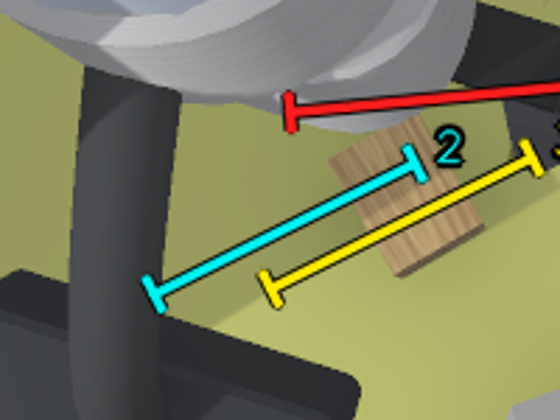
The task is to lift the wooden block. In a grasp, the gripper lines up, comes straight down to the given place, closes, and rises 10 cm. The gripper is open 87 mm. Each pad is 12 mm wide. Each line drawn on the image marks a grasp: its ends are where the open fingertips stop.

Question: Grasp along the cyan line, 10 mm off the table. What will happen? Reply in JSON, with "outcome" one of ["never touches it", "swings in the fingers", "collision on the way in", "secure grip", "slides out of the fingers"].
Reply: {"outcome": "collision on the way in"}
